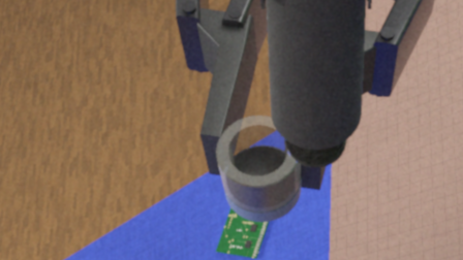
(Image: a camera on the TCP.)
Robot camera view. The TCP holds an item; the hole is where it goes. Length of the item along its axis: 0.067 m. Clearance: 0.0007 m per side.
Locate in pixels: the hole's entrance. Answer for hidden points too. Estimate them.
(258, 150)
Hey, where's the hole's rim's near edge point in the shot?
(259, 176)
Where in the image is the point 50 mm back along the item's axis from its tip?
(316, 5)
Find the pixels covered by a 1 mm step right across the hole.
3.4
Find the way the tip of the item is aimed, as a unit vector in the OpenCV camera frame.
[0.00, 0.39, 0.92]
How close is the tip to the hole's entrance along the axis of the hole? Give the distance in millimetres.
20.3 mm
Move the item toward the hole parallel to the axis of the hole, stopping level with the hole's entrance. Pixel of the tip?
(316, 181)
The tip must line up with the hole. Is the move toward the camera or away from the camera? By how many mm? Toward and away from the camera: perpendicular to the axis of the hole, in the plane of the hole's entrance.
Away, 11.6 mm
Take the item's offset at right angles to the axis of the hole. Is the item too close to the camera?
Yes.
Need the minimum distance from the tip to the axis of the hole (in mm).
19.8 mm
